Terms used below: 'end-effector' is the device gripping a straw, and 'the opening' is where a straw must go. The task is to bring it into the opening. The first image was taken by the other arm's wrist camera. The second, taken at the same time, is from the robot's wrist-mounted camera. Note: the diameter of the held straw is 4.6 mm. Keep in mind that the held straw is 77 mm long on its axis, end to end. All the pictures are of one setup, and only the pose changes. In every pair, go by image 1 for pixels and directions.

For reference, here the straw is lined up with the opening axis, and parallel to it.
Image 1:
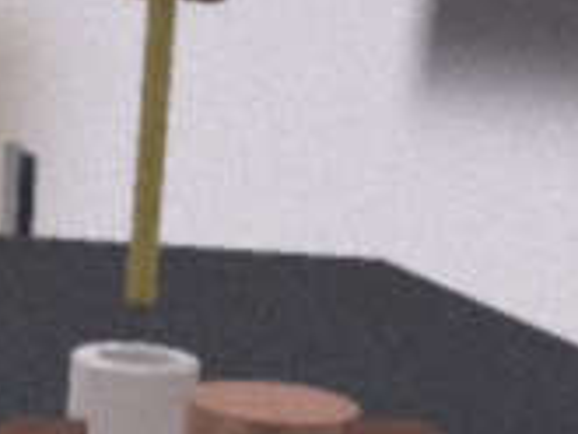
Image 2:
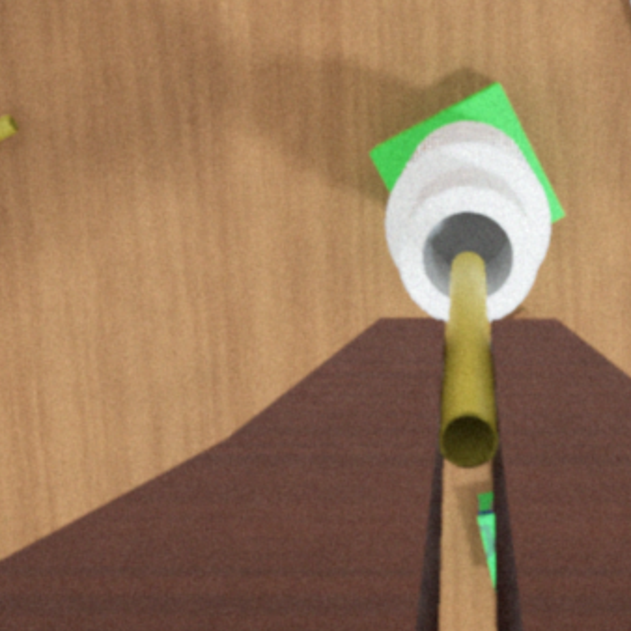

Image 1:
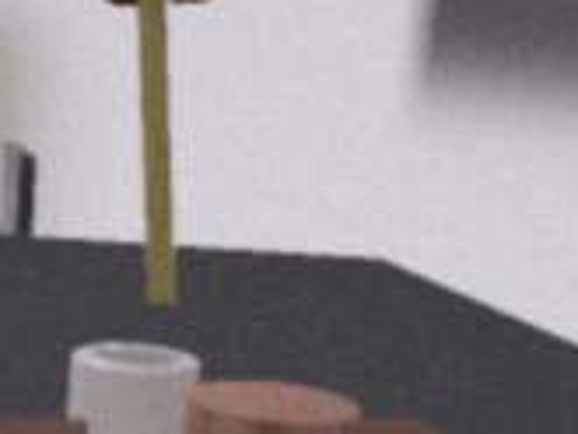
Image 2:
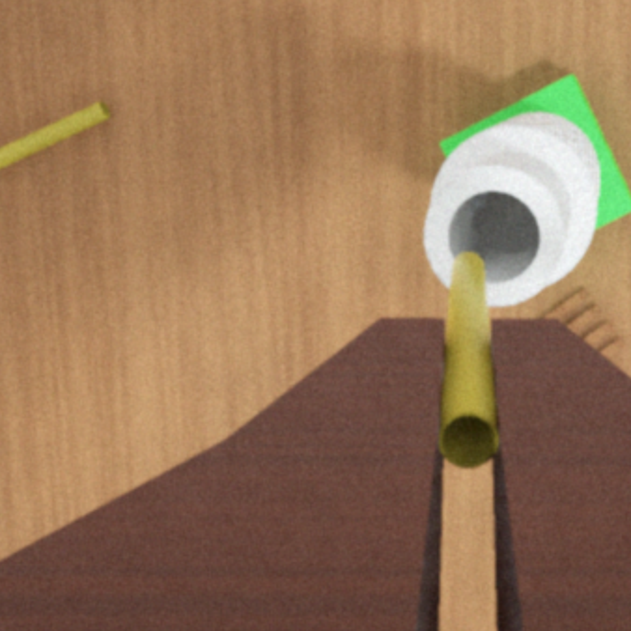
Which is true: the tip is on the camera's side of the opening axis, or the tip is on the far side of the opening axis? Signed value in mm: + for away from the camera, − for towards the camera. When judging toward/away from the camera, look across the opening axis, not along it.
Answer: 2.3
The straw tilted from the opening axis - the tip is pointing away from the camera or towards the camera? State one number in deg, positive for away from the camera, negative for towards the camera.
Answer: -2
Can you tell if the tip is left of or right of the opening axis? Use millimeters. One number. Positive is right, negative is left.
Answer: 3.5
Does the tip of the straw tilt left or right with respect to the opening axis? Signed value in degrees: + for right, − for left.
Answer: 6
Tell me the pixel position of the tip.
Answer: (161, 301)
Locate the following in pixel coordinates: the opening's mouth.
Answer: (136, 356)
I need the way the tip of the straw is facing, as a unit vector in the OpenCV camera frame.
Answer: [0.02, 0.97, 0.26]

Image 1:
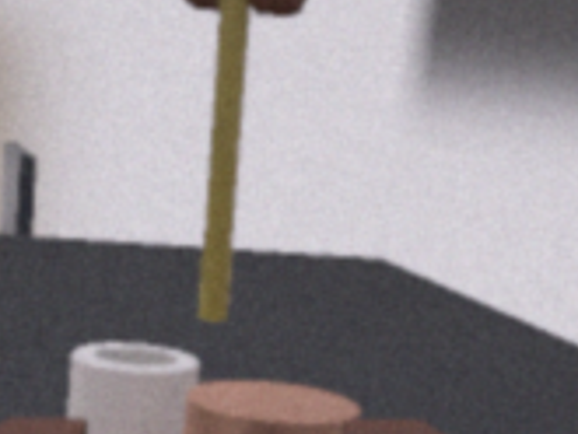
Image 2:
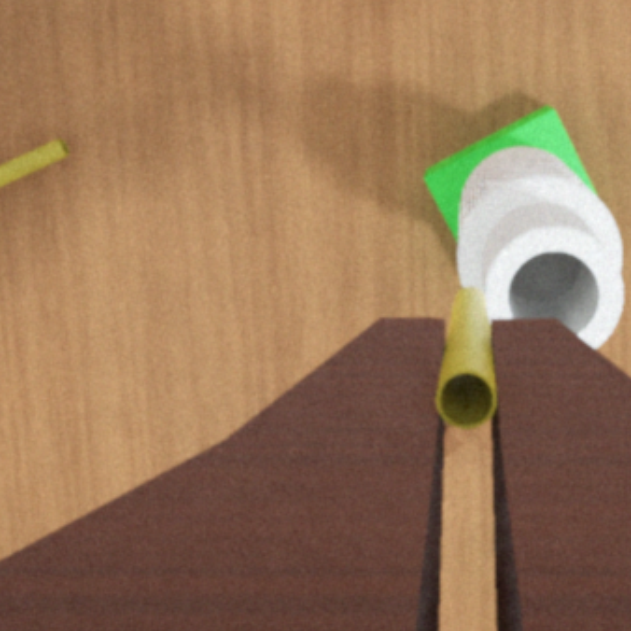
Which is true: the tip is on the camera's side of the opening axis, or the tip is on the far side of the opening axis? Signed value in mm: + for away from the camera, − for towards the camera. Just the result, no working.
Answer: -3.8
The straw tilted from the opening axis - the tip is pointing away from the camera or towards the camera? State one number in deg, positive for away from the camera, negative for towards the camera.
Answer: 6
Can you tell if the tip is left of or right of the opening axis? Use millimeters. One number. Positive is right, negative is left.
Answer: 11.7
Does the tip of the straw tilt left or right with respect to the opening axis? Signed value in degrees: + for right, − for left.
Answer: 1
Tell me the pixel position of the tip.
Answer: (212, 317)
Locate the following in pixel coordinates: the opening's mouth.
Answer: (136, 356)
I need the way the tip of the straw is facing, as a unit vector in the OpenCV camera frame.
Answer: [-0.07, 0.92, 0.39]
